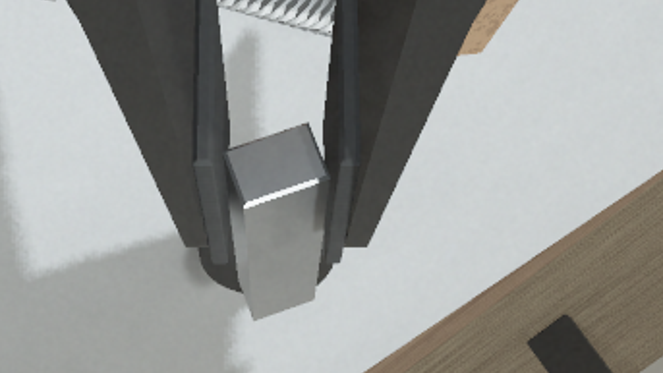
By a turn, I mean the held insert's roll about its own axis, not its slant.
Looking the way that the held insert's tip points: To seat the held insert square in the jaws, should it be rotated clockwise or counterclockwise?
clockwise
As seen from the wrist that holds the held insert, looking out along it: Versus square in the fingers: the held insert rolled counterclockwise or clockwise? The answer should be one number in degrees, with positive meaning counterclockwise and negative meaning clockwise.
20
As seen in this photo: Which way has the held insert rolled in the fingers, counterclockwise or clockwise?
counterclockwise
